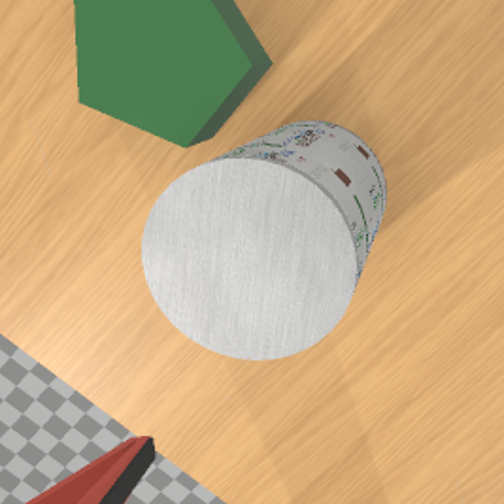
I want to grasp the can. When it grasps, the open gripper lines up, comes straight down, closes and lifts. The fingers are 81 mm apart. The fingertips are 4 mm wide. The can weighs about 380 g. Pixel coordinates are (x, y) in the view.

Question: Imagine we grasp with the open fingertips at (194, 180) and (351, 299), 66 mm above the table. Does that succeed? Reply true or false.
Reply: true
